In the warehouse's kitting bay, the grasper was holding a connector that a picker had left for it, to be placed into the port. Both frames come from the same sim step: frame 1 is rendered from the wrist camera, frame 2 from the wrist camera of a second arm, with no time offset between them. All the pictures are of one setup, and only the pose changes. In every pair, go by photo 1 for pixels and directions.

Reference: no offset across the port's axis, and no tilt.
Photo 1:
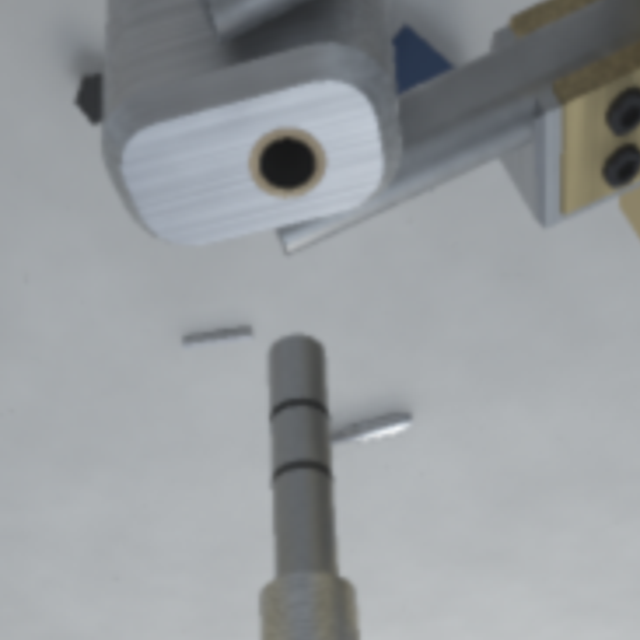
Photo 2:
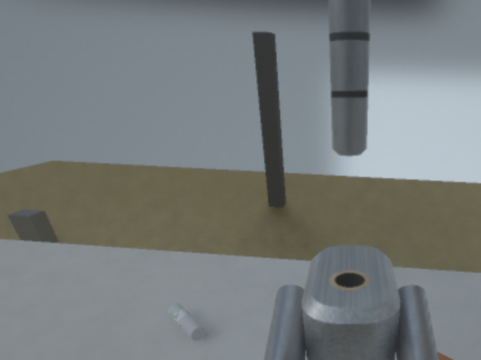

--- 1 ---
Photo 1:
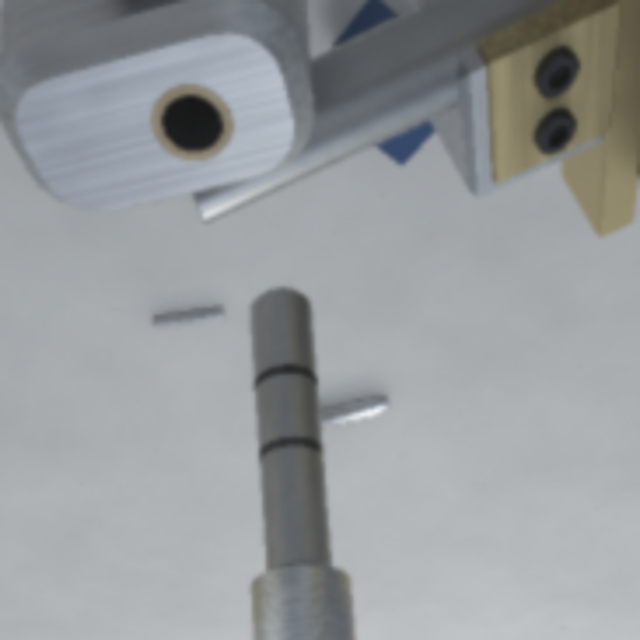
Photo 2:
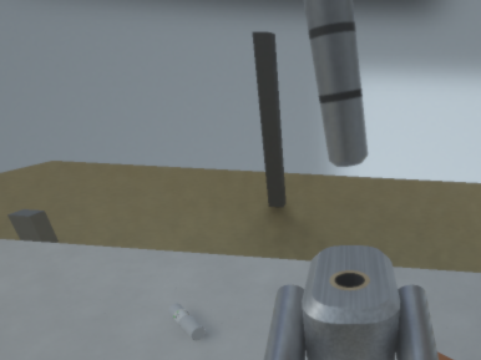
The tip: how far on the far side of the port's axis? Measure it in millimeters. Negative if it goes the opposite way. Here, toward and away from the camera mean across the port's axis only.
-2.5
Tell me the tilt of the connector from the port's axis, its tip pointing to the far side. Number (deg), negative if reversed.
-7
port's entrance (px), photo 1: (192, 124)

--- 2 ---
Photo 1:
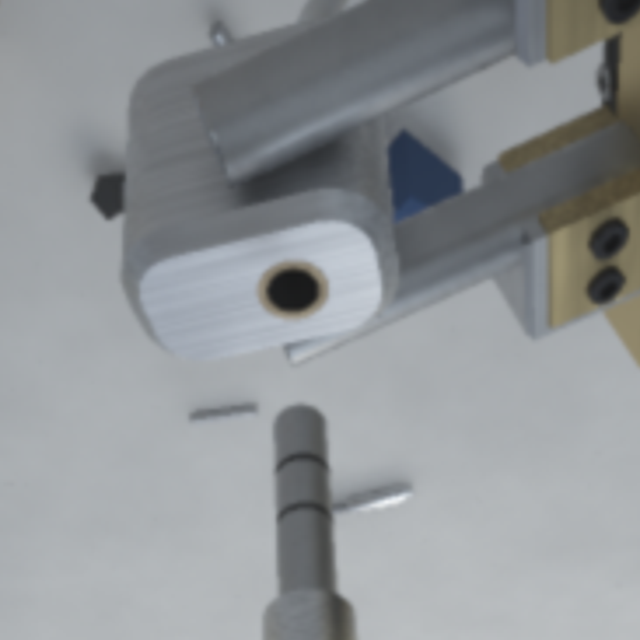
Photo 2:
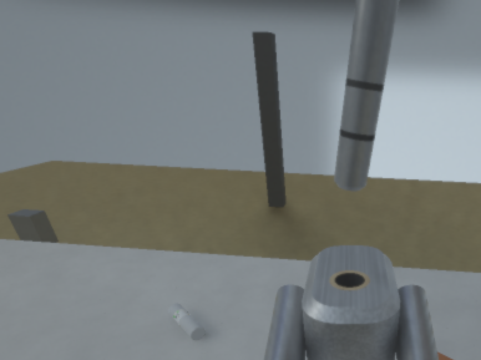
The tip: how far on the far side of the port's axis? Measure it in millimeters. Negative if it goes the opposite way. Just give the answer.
0.0
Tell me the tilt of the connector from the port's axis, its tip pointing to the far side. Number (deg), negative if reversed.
+9
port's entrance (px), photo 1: (293, 290)

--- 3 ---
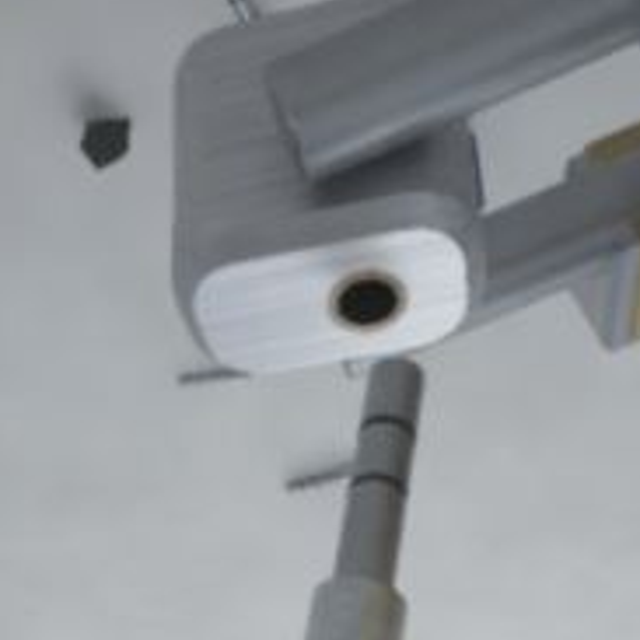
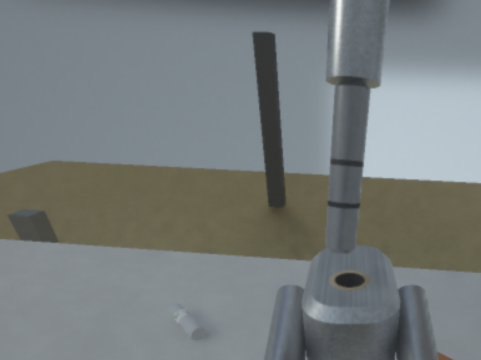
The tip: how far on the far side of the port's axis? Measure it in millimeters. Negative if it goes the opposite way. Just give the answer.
+1.8
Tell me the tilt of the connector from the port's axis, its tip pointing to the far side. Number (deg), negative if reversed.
+4
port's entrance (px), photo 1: (367, 302)
